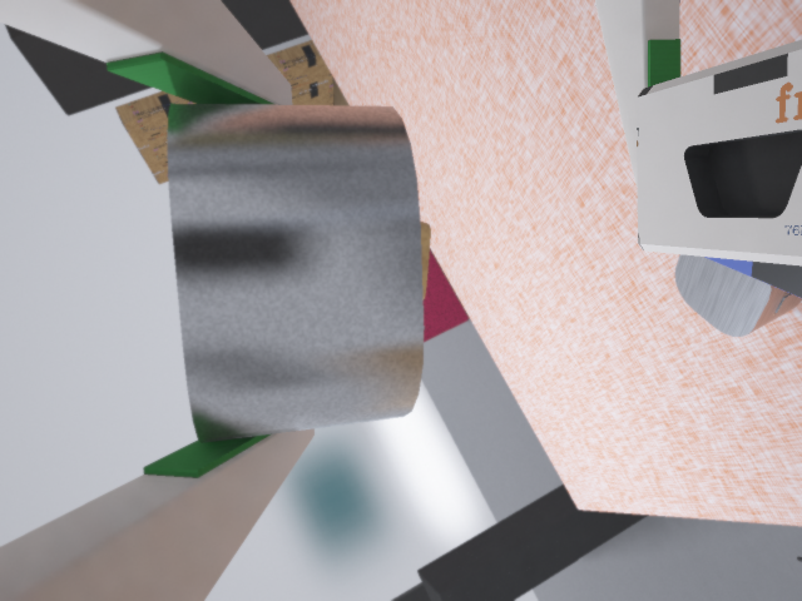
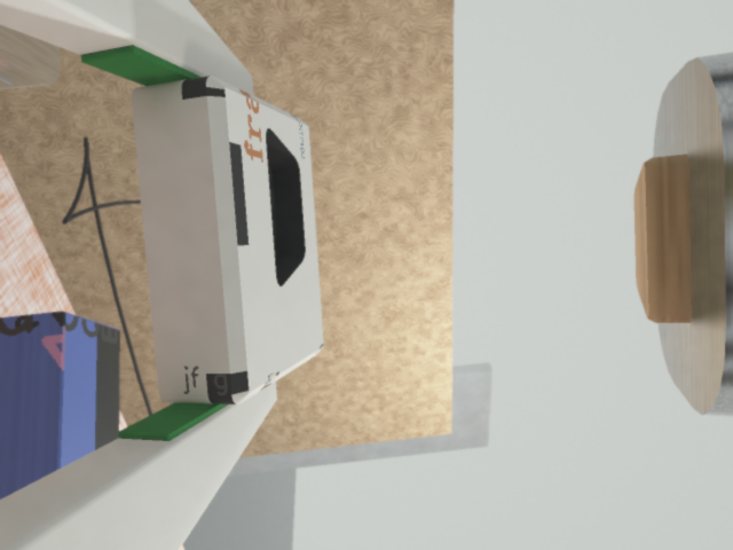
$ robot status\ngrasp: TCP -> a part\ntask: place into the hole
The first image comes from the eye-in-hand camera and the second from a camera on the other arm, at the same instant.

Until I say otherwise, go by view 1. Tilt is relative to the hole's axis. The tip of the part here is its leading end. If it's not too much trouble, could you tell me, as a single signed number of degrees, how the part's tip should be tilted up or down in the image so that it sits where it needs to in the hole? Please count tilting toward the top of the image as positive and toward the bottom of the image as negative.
+3°

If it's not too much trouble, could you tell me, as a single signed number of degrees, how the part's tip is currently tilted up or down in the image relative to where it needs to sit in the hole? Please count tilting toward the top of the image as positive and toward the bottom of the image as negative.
-3°

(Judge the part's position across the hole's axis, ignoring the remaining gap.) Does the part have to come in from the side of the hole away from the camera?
Yes

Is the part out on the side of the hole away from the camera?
Yes

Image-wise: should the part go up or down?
Up
